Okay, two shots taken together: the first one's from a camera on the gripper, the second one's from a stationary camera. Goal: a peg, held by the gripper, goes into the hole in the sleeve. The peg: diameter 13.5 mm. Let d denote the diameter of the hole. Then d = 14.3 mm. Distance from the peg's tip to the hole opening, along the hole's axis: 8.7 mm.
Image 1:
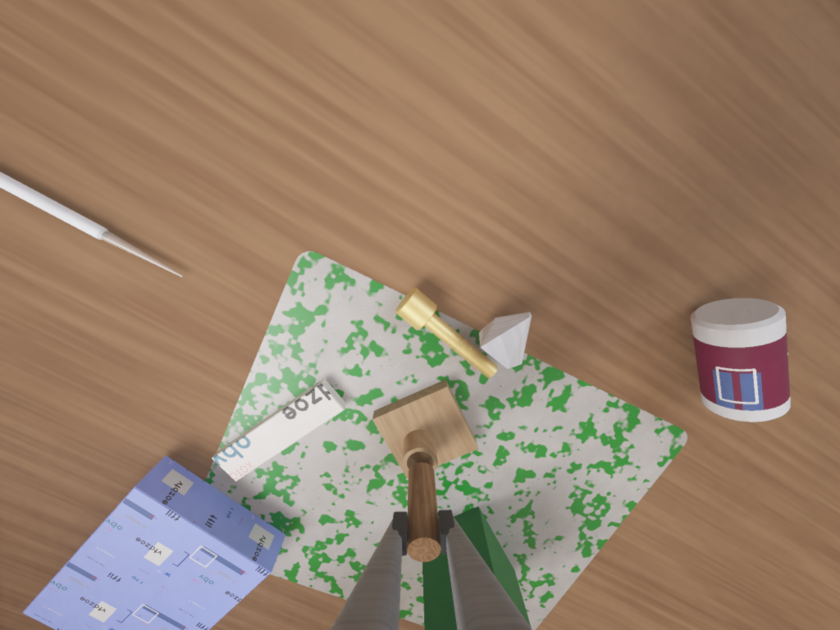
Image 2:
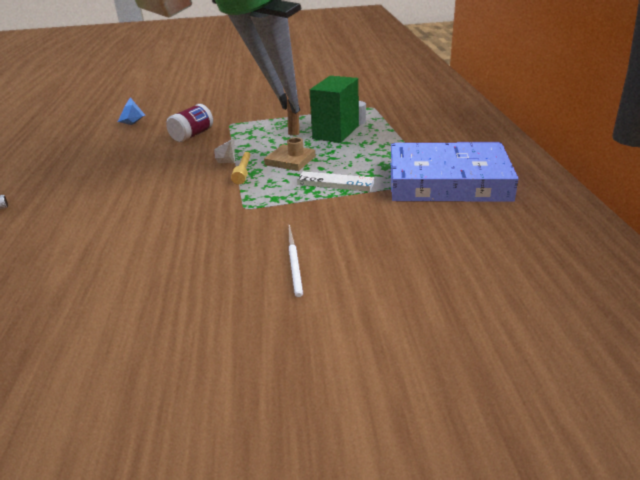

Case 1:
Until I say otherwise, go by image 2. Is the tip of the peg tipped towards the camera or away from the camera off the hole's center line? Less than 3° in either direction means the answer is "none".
none
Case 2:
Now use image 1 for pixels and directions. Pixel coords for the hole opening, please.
(420, 463)
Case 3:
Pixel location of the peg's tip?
(421, 473)
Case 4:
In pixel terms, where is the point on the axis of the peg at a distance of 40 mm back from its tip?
(423, 546)
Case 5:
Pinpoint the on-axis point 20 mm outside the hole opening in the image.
(421, 491)
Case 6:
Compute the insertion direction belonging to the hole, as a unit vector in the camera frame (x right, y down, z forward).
[-0.03, -0.28, 0.96]
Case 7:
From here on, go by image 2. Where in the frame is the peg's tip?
(293, 133)
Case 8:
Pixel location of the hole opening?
(295, 140)
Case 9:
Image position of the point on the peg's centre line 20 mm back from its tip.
(293, 117)
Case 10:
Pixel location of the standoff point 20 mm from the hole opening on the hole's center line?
(293, 124)
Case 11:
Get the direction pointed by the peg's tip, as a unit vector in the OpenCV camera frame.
[0.00, 0.86, 0.51]
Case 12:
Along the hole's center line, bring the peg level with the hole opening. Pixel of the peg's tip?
(294, 140)
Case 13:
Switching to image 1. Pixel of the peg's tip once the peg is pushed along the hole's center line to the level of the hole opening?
(420, 461)
